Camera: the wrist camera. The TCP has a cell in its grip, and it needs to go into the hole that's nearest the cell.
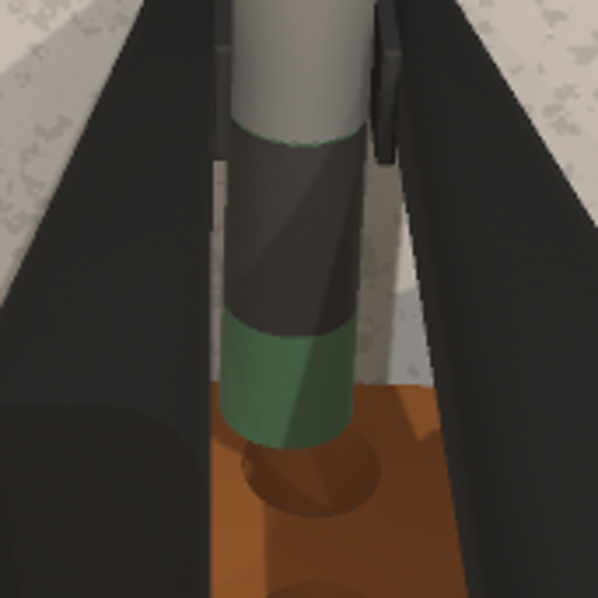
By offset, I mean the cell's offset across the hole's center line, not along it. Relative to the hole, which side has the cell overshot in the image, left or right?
Left
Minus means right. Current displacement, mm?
2.2 mm
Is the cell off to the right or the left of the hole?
It's off to the left.
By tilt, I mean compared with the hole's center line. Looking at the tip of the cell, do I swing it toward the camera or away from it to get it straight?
Away
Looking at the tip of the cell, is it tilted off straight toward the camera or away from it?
Toward
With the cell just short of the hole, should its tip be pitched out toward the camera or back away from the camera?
Back away from the camera
